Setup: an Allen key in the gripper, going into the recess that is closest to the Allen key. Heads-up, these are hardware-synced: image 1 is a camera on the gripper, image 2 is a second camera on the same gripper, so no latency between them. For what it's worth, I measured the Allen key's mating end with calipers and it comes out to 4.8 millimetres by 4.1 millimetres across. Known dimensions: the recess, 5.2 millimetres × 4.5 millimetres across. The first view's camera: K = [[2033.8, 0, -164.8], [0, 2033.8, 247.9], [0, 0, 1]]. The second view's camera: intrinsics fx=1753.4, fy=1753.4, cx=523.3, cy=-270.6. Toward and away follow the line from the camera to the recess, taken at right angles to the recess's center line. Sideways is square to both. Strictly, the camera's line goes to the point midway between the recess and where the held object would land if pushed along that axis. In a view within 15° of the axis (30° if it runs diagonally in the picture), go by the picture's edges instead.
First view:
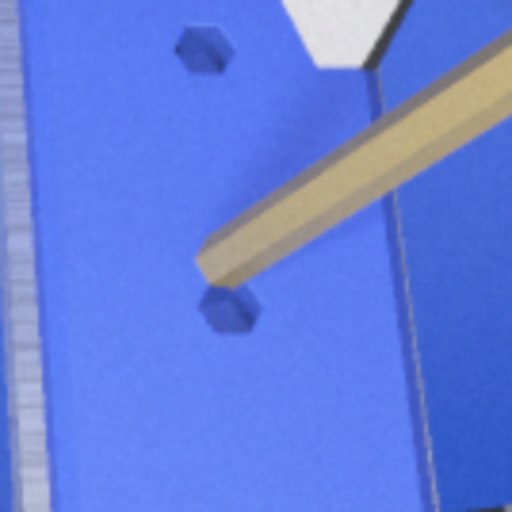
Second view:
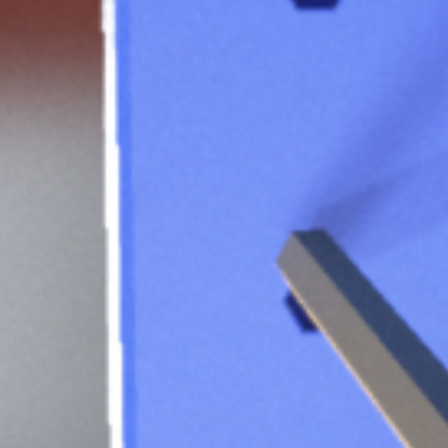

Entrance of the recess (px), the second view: [321, 300]
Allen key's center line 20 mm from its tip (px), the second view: [380, 350]
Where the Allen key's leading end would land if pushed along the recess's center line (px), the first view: [216, 267]
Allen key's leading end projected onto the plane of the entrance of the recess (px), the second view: [307, 254]
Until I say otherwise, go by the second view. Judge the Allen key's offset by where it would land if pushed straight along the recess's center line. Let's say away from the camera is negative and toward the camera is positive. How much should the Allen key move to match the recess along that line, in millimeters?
-2.8 mm
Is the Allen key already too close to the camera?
Yes
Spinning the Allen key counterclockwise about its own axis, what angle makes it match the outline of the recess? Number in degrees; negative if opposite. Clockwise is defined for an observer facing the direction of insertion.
2
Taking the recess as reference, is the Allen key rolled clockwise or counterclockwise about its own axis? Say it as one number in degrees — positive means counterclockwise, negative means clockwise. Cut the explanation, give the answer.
-2
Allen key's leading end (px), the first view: [218, 264]
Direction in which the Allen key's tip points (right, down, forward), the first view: [-0.34, 0.34, 0.88]
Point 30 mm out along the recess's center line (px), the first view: [312, 162]
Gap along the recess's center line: 0.9 mm
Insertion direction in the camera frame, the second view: [0.00, -0.01, 1.00]
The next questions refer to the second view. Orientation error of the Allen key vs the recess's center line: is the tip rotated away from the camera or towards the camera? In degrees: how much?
8° away
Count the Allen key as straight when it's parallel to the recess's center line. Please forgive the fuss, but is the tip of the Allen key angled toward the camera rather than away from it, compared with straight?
No
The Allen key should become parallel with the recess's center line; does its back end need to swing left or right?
Left
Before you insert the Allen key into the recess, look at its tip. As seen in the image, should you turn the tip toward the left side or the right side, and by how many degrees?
The right side, 19 degrees
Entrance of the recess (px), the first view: [231, 306]
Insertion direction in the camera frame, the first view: [0.00, 0.35, 0.94]
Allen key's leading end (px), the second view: [306, 257]
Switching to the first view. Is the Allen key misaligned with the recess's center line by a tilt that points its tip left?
Yes
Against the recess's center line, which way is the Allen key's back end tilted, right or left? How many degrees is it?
17° right
